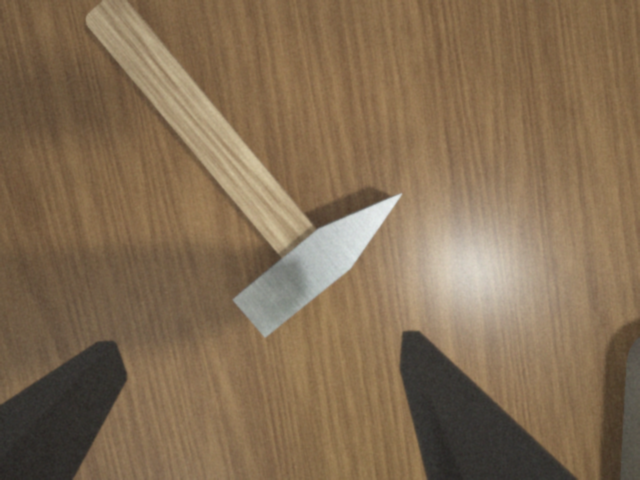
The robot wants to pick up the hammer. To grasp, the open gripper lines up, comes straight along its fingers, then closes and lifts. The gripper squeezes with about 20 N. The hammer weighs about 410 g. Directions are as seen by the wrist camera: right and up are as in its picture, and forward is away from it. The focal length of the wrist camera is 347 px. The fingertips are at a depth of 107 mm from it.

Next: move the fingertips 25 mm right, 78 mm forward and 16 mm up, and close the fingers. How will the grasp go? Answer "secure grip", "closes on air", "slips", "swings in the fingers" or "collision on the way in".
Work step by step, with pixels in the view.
Open fingertips: (253, 277) and (414, 272)
Their height above the table: 10 mm
Way in: a finger hits the hammer at (248, 306).
Answer: collision on the way in

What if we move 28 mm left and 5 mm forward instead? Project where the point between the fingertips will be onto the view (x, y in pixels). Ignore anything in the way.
(177, 349)

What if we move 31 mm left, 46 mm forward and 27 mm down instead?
(208, 380)

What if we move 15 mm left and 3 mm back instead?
(210, 357)

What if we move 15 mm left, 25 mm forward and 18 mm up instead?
(231, 285)

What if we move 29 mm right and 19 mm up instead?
(353, 292)
